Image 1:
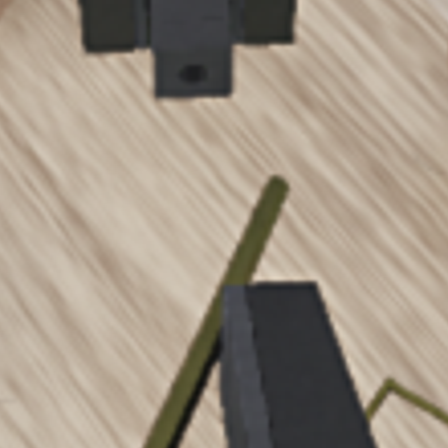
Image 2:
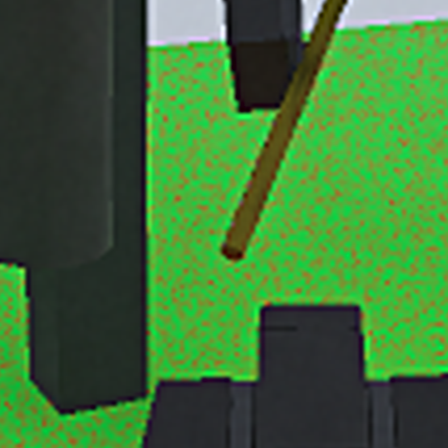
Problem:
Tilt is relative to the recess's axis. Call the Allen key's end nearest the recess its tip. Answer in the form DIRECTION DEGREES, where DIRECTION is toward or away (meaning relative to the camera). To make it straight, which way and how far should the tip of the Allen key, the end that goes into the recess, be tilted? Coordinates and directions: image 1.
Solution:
toward 24

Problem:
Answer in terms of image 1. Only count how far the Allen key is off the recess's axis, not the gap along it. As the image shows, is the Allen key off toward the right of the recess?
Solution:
Yes

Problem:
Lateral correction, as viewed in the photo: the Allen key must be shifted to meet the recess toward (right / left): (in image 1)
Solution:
Left

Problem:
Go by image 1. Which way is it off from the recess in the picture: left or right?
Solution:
Right

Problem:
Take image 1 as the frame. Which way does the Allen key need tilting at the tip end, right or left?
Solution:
Left
